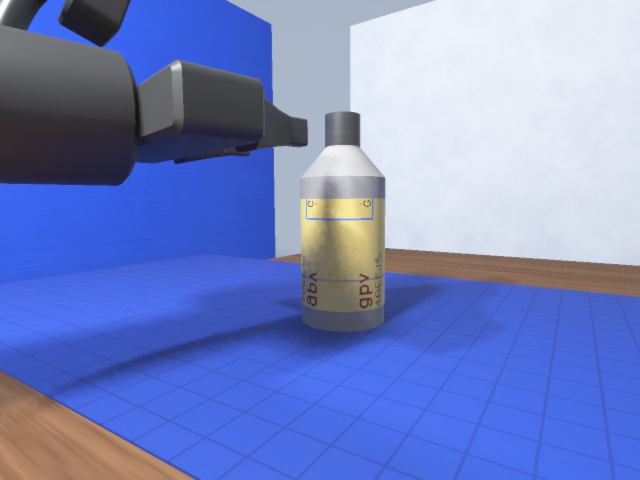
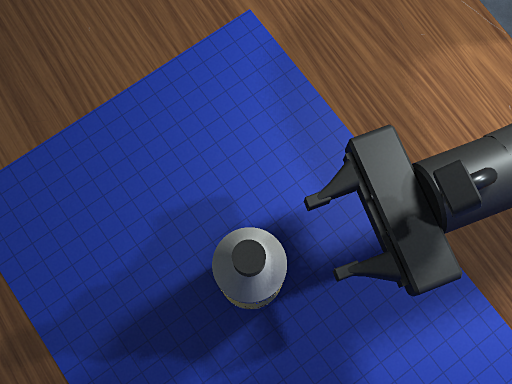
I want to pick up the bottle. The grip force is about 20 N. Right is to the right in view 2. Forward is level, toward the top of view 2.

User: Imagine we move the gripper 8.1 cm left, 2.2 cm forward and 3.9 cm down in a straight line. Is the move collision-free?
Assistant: No.
